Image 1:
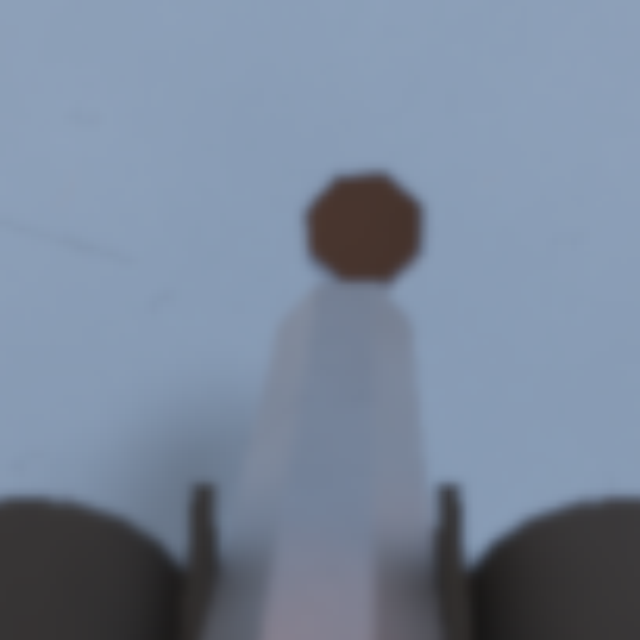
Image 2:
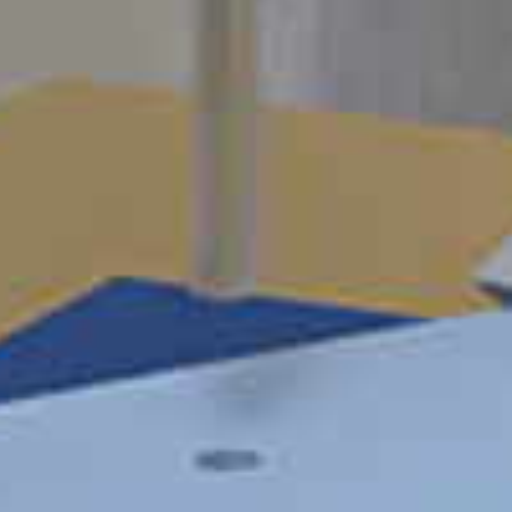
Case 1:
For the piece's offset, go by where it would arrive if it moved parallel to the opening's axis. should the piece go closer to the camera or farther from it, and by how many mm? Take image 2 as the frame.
closer to the camera, 3.6 mm
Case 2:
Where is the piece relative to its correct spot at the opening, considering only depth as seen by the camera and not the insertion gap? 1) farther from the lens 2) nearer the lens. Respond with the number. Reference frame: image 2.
1
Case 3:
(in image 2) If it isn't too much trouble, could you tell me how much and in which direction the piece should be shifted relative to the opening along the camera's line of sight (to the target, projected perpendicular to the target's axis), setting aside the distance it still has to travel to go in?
3.6 mm toward the camera
